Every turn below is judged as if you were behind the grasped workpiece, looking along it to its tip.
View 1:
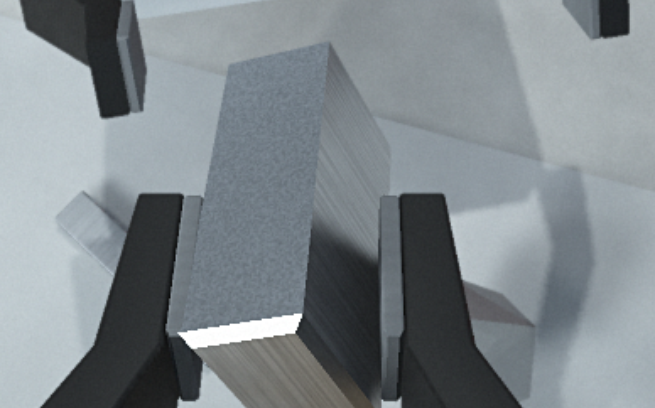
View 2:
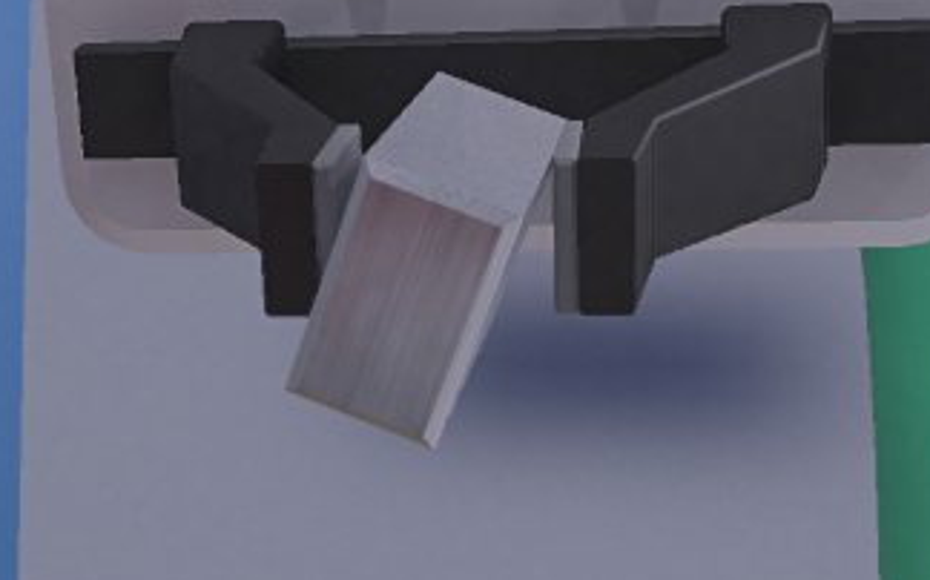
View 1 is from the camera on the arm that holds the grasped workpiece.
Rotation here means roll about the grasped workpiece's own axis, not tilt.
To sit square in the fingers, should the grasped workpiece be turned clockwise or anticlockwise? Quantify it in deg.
21.5° clockwise
